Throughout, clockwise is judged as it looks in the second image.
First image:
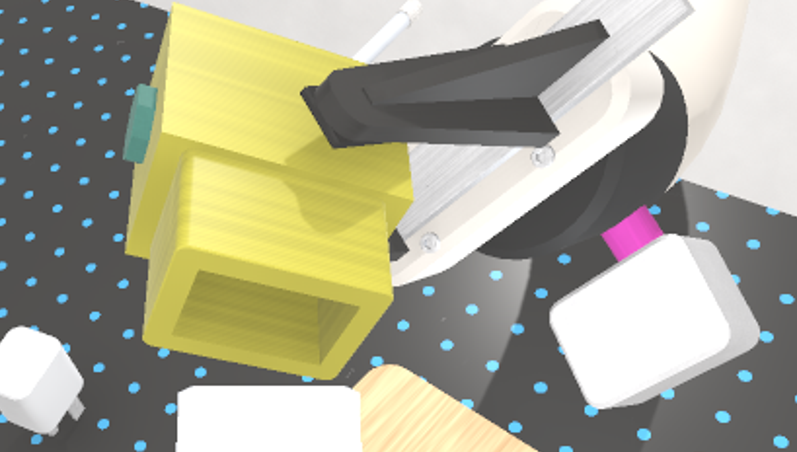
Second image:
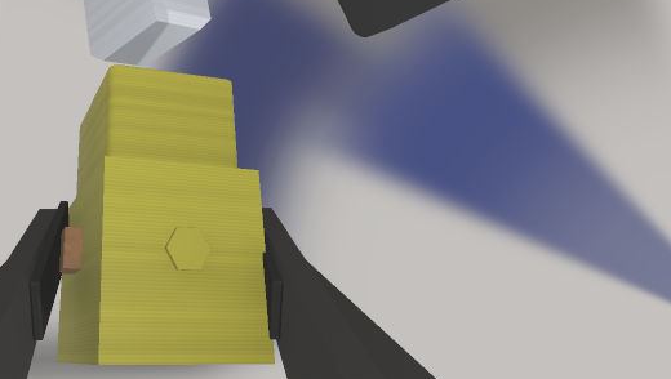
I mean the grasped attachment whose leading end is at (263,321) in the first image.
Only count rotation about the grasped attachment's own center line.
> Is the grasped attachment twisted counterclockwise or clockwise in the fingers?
clockwise
